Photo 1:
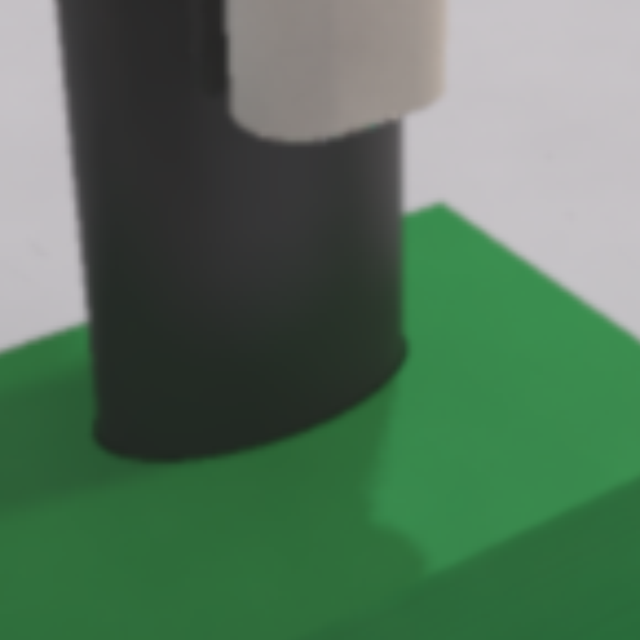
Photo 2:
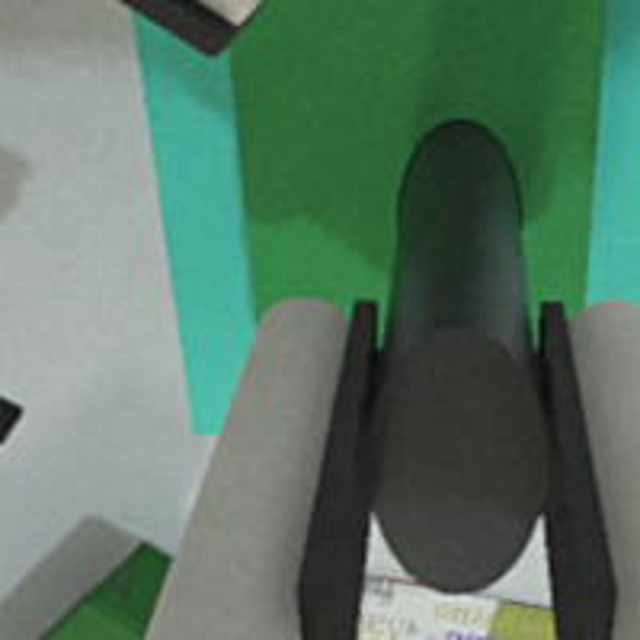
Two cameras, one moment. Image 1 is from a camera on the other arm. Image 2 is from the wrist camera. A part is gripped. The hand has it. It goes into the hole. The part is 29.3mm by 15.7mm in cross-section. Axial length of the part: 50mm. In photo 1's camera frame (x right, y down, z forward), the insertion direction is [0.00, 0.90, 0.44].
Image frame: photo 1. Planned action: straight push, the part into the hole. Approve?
Yes. It's lined up and straight, so push it straight in.
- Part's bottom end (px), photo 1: (255, 382)
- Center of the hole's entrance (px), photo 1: (255, 383)
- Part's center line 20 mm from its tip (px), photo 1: (246, 181)
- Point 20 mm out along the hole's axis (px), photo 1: (246, 182)
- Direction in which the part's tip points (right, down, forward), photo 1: [0.00, 0.90, 0.44]
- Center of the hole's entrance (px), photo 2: (459, 227)
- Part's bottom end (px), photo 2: (459, 227)
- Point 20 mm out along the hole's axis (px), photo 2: (459, 301)
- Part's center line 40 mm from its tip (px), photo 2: (458, 406)
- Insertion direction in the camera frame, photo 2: [0.00, -0.45, 0.89]
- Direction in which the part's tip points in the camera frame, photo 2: [0.00, -0.45, 0.89]
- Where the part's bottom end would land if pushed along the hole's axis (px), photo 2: (459, 227)
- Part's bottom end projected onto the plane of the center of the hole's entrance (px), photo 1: (255, 383)
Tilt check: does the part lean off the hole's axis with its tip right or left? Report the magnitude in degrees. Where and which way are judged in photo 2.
Right, 0.1°
